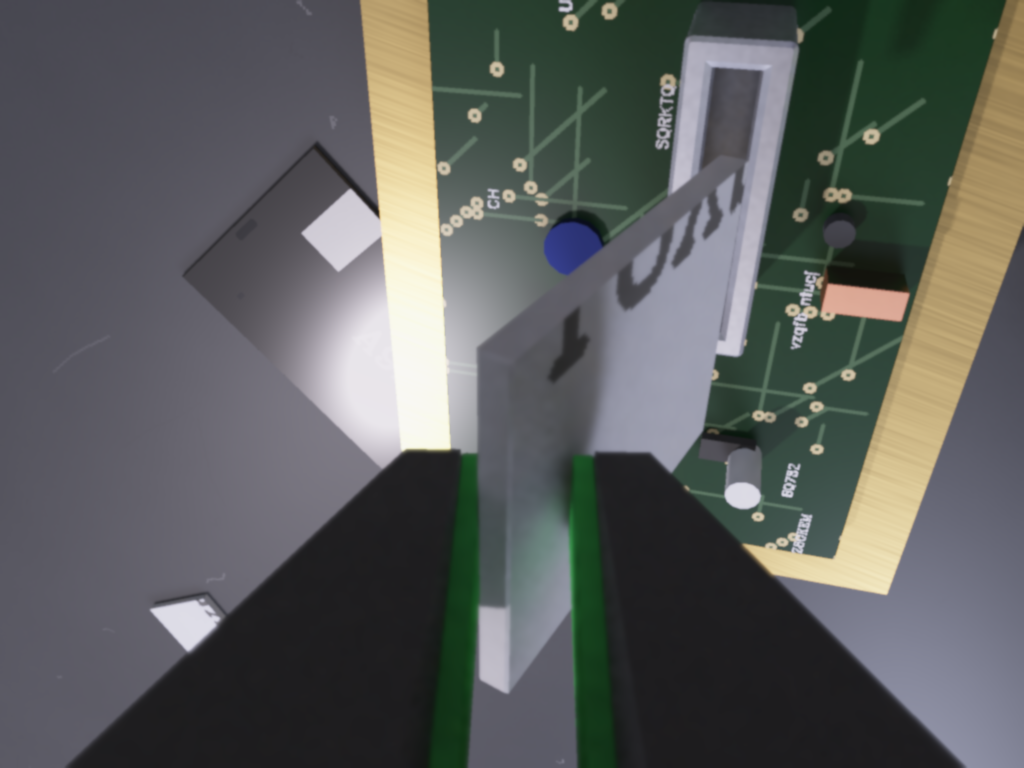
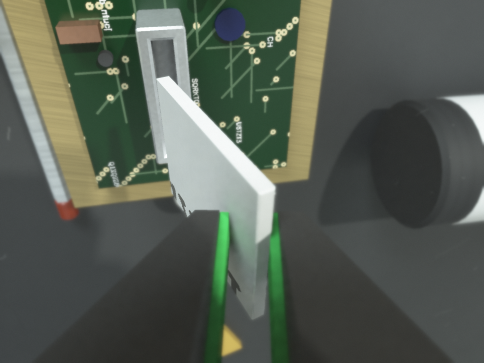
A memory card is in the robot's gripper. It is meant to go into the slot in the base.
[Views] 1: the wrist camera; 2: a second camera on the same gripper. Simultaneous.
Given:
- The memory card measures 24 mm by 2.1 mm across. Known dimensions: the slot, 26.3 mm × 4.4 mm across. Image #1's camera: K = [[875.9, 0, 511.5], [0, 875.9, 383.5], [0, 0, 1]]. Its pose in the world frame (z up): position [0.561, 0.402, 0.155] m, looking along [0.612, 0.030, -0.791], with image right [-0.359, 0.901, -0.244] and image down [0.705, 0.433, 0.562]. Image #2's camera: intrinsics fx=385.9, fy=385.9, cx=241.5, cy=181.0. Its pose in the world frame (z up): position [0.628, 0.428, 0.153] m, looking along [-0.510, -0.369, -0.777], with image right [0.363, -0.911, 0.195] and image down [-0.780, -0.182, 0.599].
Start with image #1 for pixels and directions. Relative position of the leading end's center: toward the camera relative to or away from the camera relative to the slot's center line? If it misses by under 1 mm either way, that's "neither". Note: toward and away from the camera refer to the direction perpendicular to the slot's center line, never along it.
neither

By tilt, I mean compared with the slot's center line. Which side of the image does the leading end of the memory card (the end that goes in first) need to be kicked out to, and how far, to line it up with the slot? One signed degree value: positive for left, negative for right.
18°

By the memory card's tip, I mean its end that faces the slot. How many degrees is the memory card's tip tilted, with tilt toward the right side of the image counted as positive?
18°

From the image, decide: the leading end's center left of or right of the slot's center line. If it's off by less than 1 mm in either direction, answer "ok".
ok

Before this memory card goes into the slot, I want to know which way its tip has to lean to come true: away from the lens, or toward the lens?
Toward the lens

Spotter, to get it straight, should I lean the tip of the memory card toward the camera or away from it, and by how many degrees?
Toward the camera, 2°
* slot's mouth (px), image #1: (716, 213)
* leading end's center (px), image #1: (711, 304)
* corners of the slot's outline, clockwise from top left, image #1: (711, 68), (763, 72), (720, 335), (677, 330)
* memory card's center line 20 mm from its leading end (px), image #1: (595, 431)
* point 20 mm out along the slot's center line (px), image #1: (700, 321)
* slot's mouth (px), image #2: (169, 103)
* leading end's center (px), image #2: (170, 140)
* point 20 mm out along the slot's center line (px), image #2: (175, 154)
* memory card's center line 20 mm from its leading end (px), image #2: (219, 206)
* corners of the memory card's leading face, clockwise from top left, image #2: (155, 78), (168, 75), (181, 189), (171, 192)
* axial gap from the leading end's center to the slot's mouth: 16.1 mm
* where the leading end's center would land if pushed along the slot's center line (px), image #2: (166, 101)
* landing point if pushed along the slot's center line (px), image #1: (722, 220)
